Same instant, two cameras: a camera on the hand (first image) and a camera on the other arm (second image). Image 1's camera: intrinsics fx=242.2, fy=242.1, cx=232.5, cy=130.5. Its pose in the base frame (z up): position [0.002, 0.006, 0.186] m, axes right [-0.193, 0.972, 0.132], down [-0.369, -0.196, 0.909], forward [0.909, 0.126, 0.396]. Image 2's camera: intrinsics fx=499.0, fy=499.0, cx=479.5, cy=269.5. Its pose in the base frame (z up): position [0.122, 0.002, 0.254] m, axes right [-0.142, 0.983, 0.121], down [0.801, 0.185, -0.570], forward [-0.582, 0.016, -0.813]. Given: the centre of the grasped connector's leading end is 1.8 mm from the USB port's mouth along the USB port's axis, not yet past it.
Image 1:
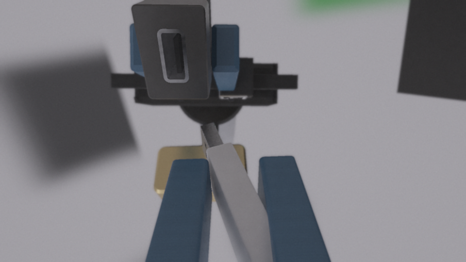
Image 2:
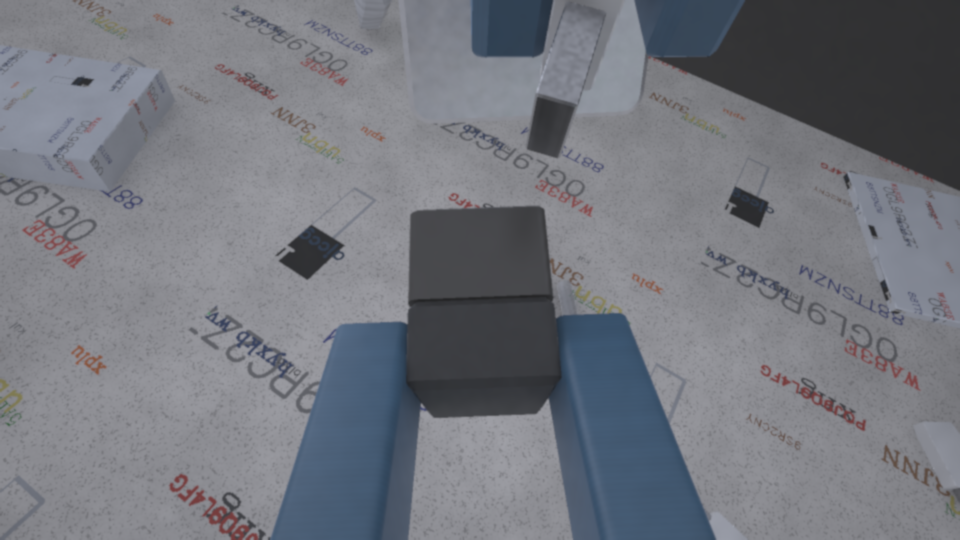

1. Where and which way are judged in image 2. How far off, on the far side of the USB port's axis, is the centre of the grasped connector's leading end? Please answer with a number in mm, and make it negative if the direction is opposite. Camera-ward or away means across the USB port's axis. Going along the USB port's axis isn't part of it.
-24.9
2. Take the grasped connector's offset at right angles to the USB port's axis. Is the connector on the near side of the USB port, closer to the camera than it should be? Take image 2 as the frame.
Yes
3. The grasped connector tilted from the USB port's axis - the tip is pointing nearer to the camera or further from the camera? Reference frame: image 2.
Further
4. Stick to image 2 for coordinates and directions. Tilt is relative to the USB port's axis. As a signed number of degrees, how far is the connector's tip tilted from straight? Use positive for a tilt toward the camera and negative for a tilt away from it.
-9°
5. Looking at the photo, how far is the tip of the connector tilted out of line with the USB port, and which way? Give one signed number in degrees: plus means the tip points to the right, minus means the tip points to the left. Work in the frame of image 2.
-21°
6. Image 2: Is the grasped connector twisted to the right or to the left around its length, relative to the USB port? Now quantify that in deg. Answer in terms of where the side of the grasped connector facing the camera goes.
Right, 2°
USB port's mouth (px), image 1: (173, 57)
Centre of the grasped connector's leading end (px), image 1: (207, 136)
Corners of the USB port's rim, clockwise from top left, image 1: (160, 32), (181, 33), (185, 79), (167, 79)
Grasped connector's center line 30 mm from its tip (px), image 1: (242, 219)
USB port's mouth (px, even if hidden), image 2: (478, 248)
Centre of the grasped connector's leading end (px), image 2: (548, 130)
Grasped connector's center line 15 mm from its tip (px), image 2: (582, 21)
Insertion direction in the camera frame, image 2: [0.04, 0.91, -0.41]
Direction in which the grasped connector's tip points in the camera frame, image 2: [-0.31, 0.93, -0.22]
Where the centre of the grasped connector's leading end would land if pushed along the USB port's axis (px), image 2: (549, 143)
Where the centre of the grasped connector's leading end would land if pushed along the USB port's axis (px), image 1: (208, 133)
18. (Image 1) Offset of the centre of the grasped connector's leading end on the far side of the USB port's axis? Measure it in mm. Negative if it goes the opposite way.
21.8
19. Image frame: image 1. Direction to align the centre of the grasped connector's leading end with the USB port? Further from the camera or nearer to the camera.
Nearer
